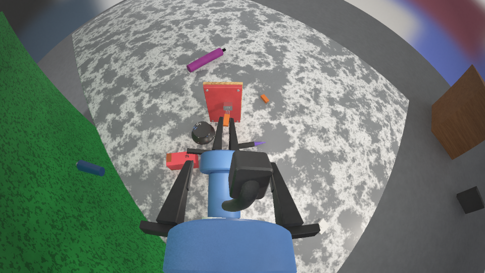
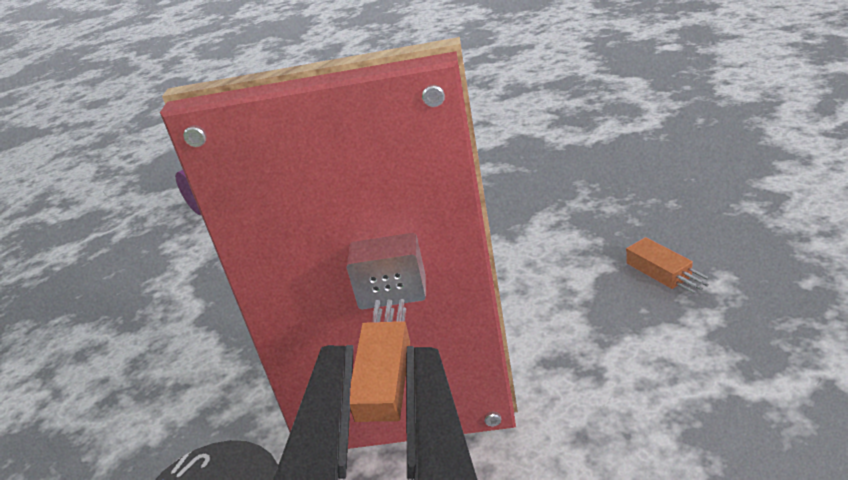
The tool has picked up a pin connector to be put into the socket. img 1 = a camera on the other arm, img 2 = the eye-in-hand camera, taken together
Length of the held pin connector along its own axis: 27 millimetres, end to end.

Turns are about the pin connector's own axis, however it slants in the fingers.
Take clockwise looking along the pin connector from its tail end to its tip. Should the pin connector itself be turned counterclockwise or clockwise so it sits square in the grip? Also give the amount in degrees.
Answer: 11 degrees clockwise
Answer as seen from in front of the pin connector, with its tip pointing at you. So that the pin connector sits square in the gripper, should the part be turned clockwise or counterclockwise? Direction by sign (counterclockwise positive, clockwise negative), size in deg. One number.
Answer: 11
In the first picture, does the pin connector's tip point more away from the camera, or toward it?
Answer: Away
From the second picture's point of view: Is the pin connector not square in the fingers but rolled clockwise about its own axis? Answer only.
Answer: No
